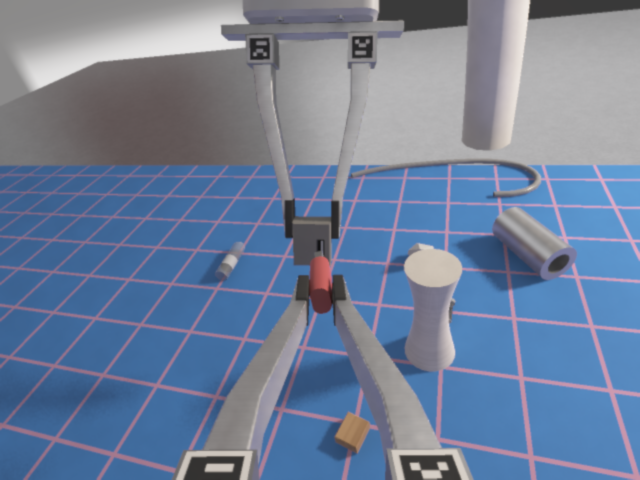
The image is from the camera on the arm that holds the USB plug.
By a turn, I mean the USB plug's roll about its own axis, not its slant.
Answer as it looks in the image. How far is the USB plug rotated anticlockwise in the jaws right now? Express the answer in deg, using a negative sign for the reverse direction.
12
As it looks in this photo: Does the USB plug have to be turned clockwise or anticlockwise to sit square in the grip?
Clockwise
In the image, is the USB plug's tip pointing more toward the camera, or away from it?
Away
